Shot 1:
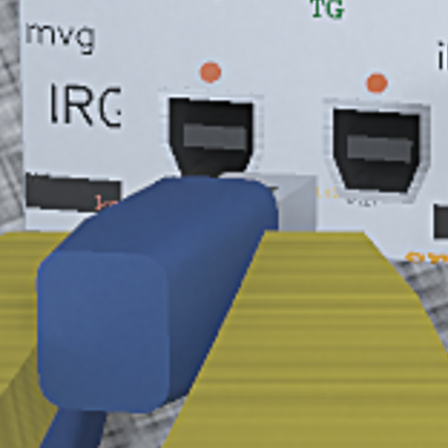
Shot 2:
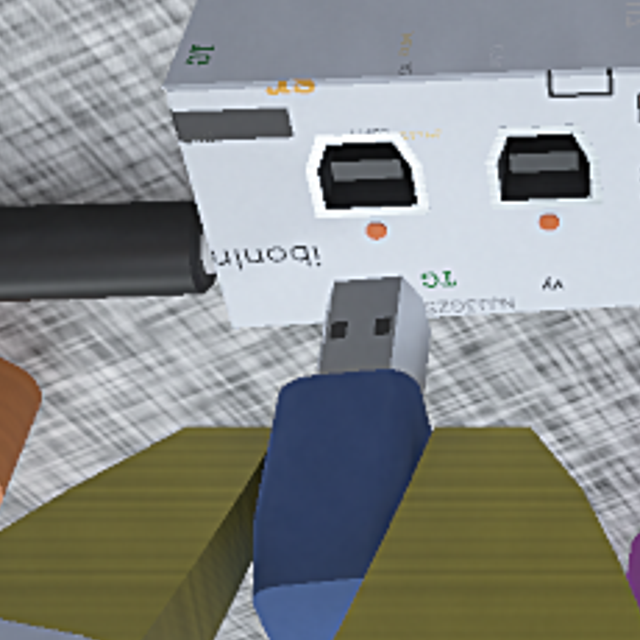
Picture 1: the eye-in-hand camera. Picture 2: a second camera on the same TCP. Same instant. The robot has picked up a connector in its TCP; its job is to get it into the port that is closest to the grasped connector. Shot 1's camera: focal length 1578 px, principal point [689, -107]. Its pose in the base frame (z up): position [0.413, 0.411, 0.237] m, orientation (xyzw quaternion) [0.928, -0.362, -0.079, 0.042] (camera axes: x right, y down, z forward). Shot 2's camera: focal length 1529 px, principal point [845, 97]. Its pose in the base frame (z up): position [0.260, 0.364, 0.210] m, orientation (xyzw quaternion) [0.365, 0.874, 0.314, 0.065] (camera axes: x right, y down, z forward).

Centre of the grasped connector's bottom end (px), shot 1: [273, 214]
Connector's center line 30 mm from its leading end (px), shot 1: [102, 332]
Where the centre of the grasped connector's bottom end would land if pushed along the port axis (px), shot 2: [401, 171]
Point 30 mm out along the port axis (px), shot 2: [315, 416]
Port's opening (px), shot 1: [376, 151]
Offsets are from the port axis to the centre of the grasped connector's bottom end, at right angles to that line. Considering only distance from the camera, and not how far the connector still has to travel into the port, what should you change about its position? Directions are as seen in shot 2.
Move it farther from the camera
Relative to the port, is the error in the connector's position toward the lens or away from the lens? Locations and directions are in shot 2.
Toward the lens
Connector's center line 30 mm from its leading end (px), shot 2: [331, 624]
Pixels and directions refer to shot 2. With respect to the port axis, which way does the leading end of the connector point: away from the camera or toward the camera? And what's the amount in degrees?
Toward, 4°
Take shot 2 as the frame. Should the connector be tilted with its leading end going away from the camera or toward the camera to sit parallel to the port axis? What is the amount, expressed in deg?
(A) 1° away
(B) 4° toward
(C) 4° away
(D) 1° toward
C
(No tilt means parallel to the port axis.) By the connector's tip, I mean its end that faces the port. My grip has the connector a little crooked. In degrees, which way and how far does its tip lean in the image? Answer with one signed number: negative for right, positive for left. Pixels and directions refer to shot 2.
2°
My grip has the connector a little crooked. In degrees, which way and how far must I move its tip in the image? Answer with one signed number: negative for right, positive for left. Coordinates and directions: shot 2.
-2°
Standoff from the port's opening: 18.1 mm
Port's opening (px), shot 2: [365, 175]
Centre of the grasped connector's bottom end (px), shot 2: [376, 305]
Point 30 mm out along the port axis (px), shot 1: [257, 264]
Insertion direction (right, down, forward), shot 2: [-0.12, -0.60, 0.79]
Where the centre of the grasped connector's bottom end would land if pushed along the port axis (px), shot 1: [343, 152]
